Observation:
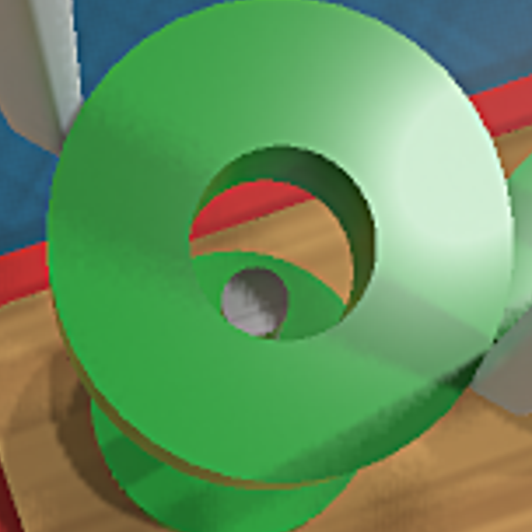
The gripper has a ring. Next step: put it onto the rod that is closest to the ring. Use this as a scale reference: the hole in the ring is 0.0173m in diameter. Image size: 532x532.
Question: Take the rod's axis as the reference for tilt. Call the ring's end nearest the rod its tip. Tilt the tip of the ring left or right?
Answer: Right
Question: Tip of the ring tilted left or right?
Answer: Left
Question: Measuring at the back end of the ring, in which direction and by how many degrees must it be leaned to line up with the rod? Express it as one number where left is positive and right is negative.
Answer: +6°
